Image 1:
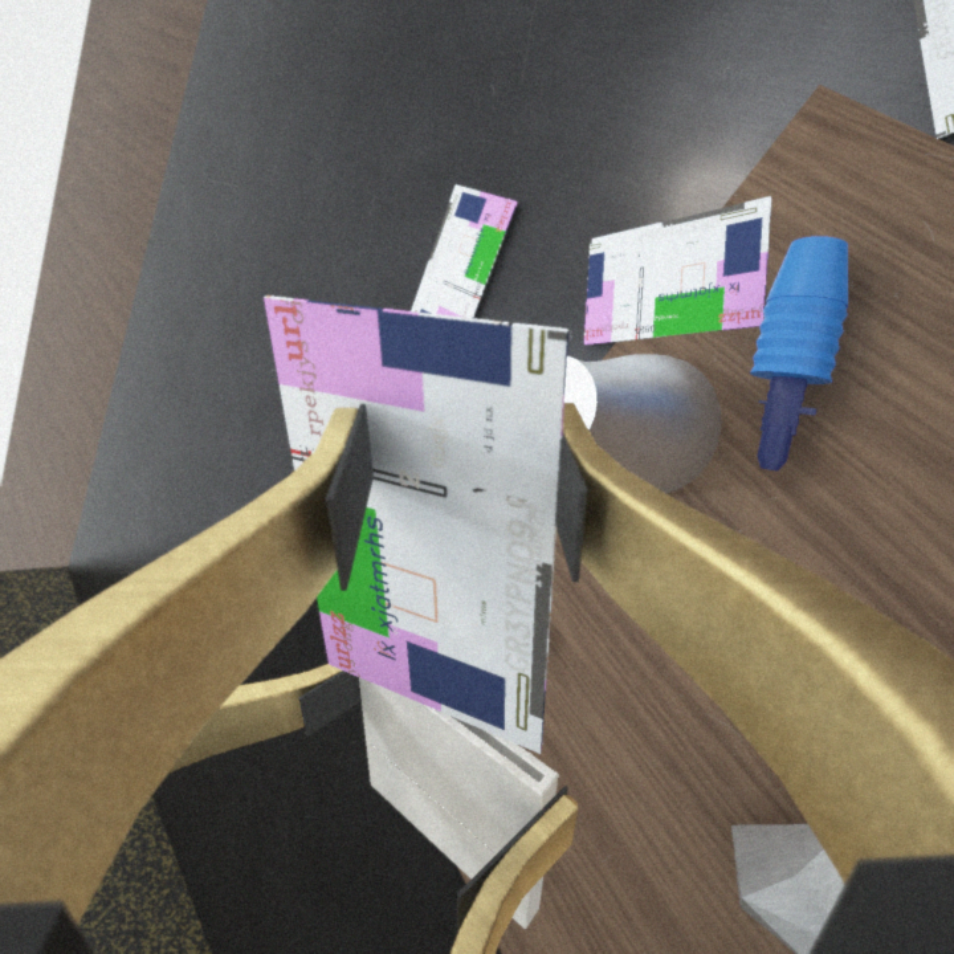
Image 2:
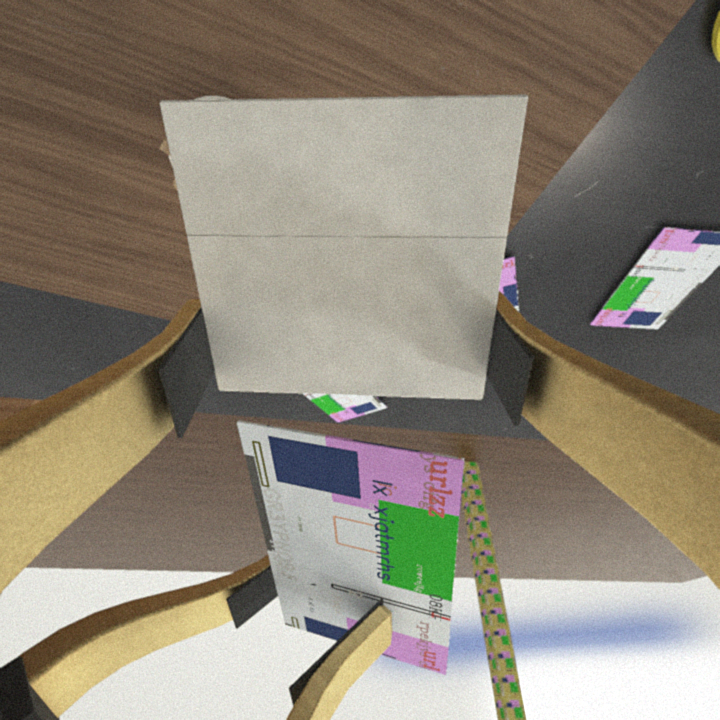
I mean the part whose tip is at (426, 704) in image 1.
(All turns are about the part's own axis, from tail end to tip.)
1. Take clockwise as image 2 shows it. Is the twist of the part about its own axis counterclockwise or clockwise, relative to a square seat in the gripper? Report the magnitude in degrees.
Counterclockwise, 29 degrees
